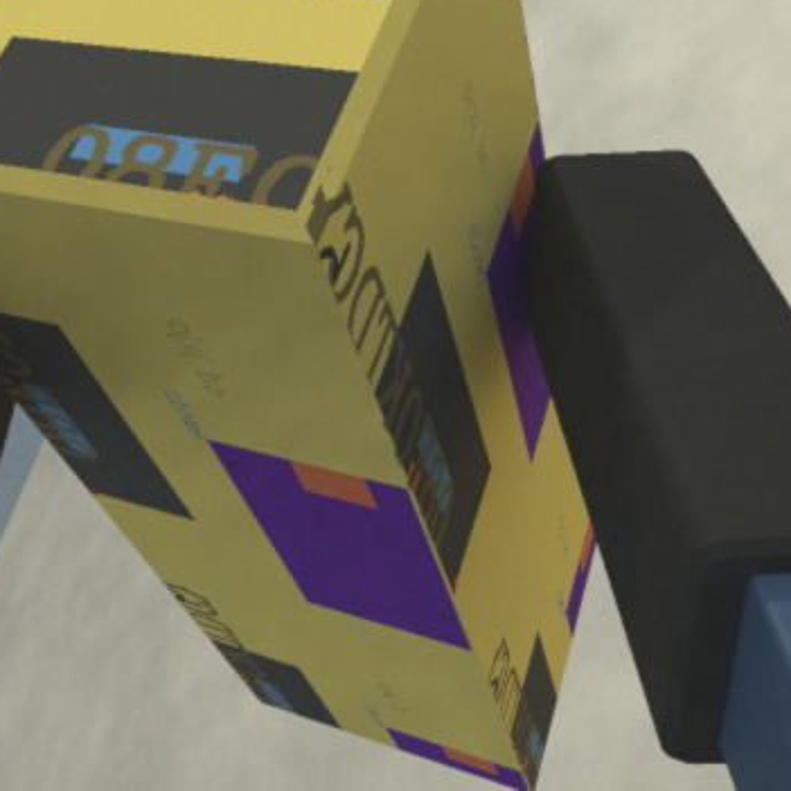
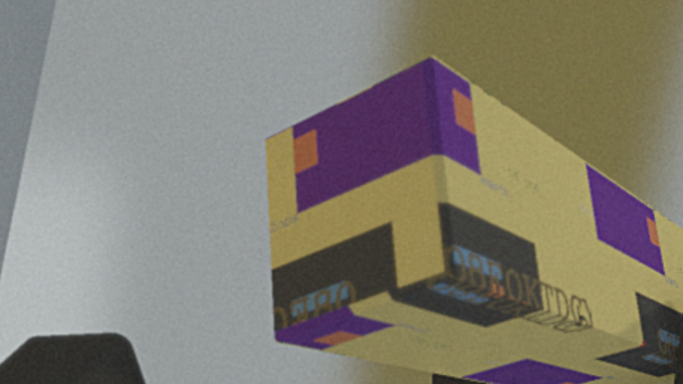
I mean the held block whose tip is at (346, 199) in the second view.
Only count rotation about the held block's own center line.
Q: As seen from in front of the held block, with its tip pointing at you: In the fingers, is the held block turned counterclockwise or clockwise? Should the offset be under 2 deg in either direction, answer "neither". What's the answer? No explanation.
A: Counterclockwise
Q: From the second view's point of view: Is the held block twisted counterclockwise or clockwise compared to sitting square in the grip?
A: Counterclockwise
